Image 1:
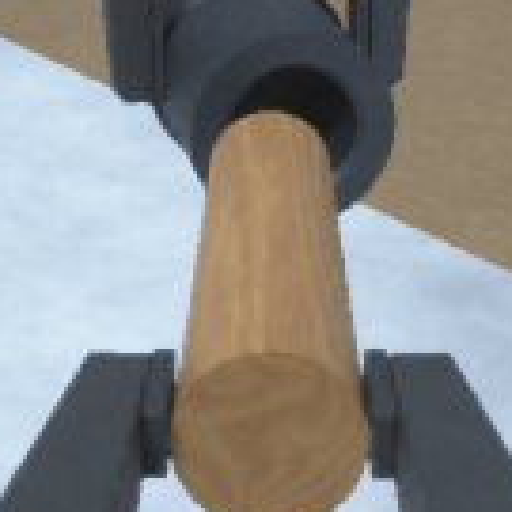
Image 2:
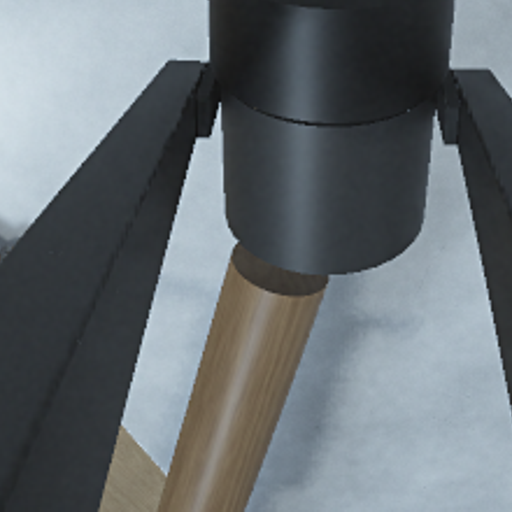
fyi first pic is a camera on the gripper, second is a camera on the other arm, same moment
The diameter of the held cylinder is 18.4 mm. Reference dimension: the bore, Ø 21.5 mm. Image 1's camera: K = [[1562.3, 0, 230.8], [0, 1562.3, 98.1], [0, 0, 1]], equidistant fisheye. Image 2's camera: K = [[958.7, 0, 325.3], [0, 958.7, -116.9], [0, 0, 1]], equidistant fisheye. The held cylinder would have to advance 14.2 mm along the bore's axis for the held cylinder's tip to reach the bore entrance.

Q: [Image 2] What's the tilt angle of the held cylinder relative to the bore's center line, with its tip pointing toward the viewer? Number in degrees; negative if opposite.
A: -7

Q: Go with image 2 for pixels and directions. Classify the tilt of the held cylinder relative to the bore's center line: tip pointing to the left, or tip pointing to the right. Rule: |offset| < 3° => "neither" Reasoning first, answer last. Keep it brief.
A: Tip at (280, 264)
50 mm back along its center line: (222, 444)
If it were straight, that would be at (281, 429)
The difference has a component of 57.6 px to the left
At about 4.76 px/mm, that's 57.6 / 4.76 = 12.1 mm
Its back end leans asin(12.1 / 50) = 14° that way, so its tip points to the right
=> Right

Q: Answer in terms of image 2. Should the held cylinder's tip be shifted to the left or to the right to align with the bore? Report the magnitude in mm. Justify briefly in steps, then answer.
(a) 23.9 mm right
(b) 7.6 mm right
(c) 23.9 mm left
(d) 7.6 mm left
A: Tip at (280, 264), bore at (324, 207)
Gap along the axis ≈ 14.2 mm
Pushed straight in, it lands at (280, 205)
Its miss has a component of 44.0 px to the left
Scale that way ≈ 5.8 px/mm
Offset = 44.0 / 5.8 = 7.6 mm
=> b
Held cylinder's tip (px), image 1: (270, 170)
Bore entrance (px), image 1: (294, 133)
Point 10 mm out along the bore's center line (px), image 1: (310, 155)
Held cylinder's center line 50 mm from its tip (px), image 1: (269, 274)
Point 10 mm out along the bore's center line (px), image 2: (323, 250)
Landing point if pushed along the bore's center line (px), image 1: (249, 137)
